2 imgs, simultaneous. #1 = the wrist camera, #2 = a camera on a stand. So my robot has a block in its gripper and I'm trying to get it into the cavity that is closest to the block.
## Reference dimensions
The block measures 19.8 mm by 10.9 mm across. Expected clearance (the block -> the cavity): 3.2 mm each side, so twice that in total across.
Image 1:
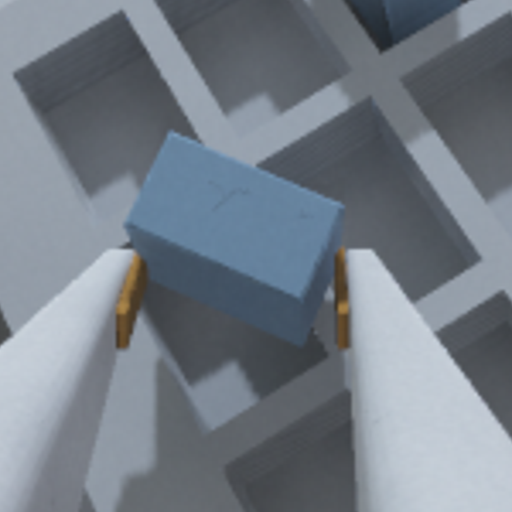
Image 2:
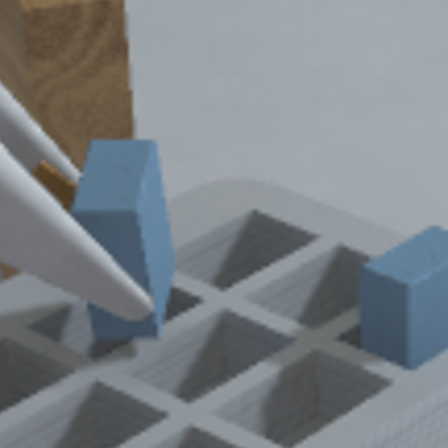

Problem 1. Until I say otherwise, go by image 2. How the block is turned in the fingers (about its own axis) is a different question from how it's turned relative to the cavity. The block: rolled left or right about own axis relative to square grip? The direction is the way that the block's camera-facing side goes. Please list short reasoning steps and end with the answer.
Across its lower end, its midline runs from [106, 302] to [165, 302]
Square in the fingers, that would run from [106, 310] to [164, 295]
So it's rolled about 24° left
So: Left

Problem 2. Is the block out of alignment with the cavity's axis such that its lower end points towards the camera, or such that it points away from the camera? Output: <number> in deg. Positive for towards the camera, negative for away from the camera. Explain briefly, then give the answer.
If it were straight, the block would be seen about 60° from end-on
It's seen about 50° from end-on
Its upper end leans 60 - 50 = 10° towards the camera, so its lower end points away from the camera
So: -10

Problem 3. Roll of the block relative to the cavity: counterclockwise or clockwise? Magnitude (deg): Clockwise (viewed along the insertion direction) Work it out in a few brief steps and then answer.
Across its lower end, its midline runs from [106, 302] to [165, 302]
Matched to the cavity, that would run from [114, 291] to [157, 314]
So it's rolled about 36° counterclockwise
So: Counterclockwise, 36 deg

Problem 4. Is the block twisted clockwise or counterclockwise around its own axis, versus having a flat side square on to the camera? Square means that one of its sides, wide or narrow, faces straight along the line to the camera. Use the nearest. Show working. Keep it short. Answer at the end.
Across its lower end, its midline runs from [106, 302] to [165, 302]
Square to the camera, that would run from [105, 307] to [165, 297]
So it's rolled about 15° clockwise
So: Clockwise

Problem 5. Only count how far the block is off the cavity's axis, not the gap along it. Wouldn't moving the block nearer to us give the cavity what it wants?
No

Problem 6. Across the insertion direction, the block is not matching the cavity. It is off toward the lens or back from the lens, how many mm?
Toward the lens, 3.8 mm.
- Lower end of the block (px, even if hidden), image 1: [245, 271]
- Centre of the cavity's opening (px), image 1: [215, 303]
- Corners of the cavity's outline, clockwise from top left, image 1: [107, 254], [226, 182], [330, 356], [203, 436]
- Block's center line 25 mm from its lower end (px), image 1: [235, 221]
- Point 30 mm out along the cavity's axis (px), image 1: [154, 220]
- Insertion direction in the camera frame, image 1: [0.16, 0.47, 0.87]
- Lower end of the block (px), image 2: [135, 302]
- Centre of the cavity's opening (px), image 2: [116, 313]
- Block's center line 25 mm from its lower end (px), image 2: [115, 187]
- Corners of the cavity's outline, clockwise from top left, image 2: [24, 327], [135, 269], [206, 300], [96, 360]
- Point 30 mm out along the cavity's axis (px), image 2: [103, 159]
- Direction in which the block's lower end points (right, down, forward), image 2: [0.00, 0.73, 0.68]
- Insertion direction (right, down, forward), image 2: [-0.03, 0.84, 0.53]
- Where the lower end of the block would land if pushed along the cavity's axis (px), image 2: [137, 323]
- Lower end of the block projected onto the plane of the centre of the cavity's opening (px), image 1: [251, 282]

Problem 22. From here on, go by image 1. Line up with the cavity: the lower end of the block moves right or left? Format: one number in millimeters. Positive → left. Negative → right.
+4.4

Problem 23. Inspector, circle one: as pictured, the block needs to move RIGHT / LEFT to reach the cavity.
Left
